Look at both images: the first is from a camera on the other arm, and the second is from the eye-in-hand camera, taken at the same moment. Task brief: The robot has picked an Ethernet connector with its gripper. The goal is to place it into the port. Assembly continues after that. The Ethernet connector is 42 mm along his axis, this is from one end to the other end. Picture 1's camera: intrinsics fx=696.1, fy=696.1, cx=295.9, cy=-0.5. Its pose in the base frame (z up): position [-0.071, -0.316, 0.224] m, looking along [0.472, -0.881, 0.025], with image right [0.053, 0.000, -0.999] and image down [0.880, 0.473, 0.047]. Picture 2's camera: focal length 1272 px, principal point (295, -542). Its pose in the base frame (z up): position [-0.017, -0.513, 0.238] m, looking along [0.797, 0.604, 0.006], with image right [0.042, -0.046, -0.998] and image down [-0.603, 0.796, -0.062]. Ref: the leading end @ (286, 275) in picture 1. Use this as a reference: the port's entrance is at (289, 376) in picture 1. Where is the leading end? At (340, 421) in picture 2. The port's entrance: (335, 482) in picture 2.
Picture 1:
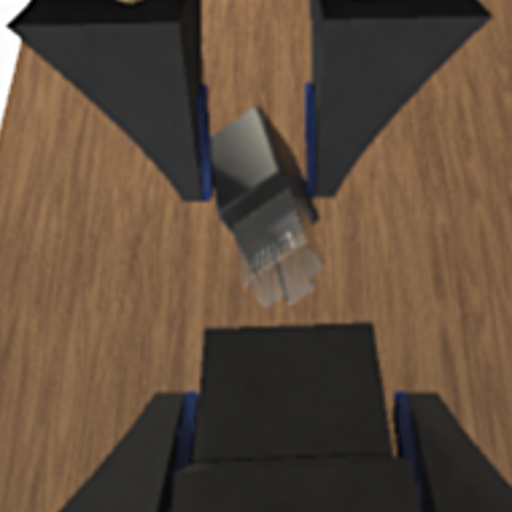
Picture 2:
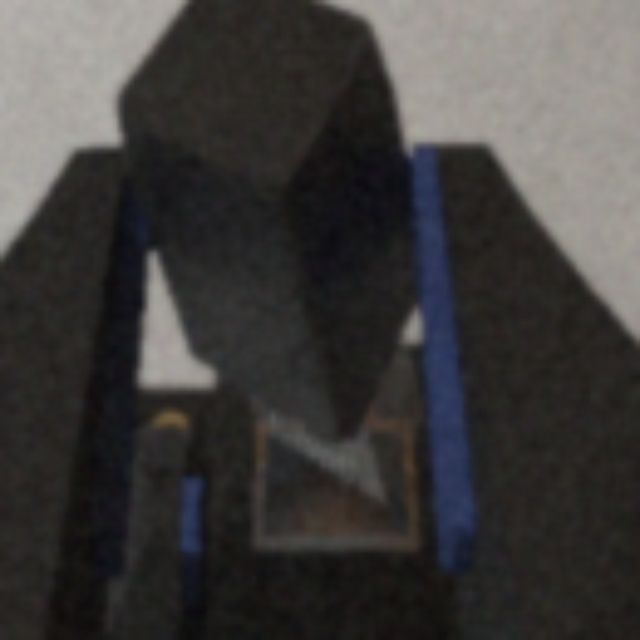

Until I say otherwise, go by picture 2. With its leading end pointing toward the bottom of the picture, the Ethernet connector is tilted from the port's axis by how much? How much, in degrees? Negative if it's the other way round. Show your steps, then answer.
Leading end at (340, 421)
30 mm back along its center line: (277, 183)
If it were straight, that would be at (352, 263)
The difference has a component of 85.6 px toward the top of the picture
At about 16.28 px/mm, that's 85.6 / 16.28 = 5.3 mm
Its tail end leans asin(5.3 / 30) = 10° that way, so its leading end points toward the bottom of the picture
Answer: 10
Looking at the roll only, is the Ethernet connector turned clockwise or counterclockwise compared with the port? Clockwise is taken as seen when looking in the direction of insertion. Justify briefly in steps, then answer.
Across its leading end, its midline runs from (312, 480) to (366, 367)
Matched to the port, that would run from (341, 487) to (338, 361)
So it's rolled about 31° clockwise
Answer: clockwise
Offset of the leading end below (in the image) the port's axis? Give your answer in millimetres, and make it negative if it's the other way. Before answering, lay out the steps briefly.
Leading end at (340, 421), port at (335, 482)
Gap along the axis ≈ 16.4 mm
Pushed straight in, it lands at (335, 486)
Its miss has a component of 4.1 px toward the bottom of the picture
Scale that way ≈ 14.37 px/mm
Offset = 4.1 / 14.37 = 0.3 mm
Answer: 0.3
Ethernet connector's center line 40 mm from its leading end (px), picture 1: (250, 147)
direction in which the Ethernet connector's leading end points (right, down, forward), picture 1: [0.20, 0.30, -0.93]
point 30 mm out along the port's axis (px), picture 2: (344, 353)
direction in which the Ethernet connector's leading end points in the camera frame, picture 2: [0.16, 0.88, 0.45]
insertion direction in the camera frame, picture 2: [0.00, 0.80, 0.60]
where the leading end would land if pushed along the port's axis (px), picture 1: (289, 375)
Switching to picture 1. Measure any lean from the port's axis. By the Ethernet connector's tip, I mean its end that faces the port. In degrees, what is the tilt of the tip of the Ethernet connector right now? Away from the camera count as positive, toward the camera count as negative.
-10°
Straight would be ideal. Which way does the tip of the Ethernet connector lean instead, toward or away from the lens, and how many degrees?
Toward the lens, 10°
